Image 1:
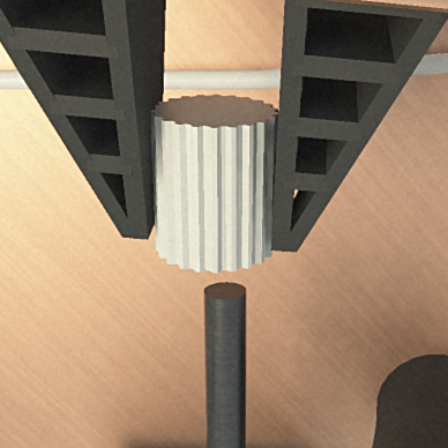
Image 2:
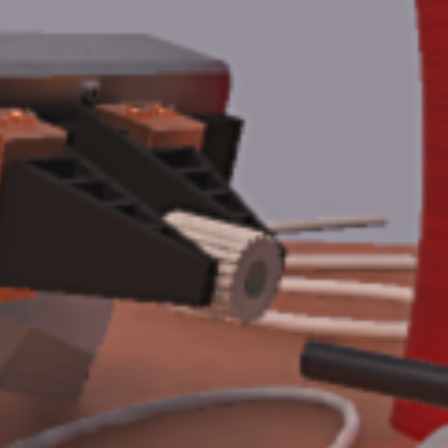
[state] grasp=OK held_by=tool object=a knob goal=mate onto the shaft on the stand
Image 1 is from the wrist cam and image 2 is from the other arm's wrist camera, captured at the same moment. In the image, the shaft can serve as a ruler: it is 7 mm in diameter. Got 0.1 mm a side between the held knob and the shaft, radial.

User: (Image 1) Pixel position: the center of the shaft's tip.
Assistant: (225, 290)
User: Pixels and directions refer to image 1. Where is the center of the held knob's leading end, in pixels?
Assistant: (216, 245)
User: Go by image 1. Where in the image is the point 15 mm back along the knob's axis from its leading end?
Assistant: (215, 145)
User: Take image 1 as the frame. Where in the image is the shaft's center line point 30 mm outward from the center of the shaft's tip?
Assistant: (224, 107)
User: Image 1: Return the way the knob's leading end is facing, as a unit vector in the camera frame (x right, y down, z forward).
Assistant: [-0.05, 0.92, 0.39]
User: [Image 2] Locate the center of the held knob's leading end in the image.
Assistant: (256, 279)
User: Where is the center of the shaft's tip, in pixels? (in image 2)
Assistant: (310, 359)
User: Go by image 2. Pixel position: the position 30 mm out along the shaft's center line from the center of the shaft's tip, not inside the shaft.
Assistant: (173, 331)
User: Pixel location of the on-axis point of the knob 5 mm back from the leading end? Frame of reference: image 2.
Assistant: (233, 273)
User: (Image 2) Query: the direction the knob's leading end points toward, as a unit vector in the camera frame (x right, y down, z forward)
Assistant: [0.79, 0.17, -0.58]
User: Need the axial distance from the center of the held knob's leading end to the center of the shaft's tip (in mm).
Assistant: 12.4 mm
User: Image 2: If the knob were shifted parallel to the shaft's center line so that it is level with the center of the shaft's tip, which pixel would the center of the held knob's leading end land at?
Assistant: (314, 289)
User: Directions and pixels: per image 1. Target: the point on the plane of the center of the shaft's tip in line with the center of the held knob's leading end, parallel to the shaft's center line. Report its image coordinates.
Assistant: (217, 324)
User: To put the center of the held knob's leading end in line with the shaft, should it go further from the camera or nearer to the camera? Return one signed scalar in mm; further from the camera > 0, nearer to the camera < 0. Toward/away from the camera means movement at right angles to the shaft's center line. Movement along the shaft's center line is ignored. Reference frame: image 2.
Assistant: 2.6
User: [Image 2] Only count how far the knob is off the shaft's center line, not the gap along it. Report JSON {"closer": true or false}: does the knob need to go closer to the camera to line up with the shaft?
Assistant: {"closer": false}
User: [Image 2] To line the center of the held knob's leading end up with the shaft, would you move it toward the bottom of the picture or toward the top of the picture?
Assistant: Down
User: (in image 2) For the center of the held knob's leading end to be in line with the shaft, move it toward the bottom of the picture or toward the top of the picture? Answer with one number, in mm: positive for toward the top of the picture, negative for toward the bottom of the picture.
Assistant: -12.0
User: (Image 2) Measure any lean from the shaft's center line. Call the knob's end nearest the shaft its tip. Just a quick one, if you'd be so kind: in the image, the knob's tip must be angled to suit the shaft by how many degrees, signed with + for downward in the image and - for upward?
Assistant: -5°
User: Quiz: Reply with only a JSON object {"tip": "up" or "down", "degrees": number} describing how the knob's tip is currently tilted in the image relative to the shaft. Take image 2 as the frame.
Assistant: {"tip": "down", "degrees": 5}
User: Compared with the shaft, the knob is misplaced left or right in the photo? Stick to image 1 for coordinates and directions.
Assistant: Left
